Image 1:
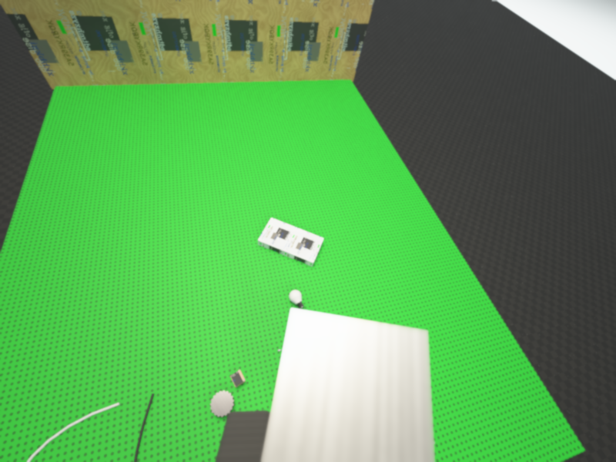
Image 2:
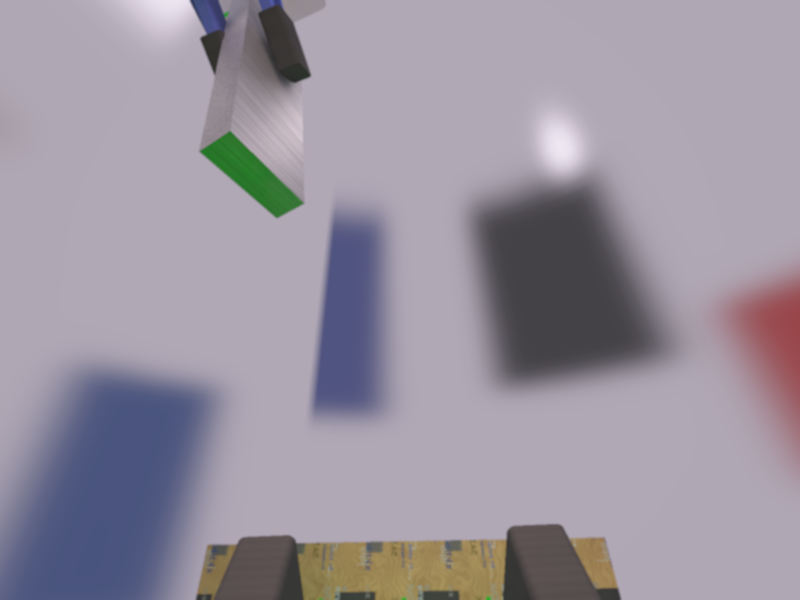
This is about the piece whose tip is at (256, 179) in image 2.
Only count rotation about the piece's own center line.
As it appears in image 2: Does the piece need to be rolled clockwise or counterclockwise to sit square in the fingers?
clockwise

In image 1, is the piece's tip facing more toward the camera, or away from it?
away

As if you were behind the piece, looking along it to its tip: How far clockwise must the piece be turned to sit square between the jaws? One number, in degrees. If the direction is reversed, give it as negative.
-11
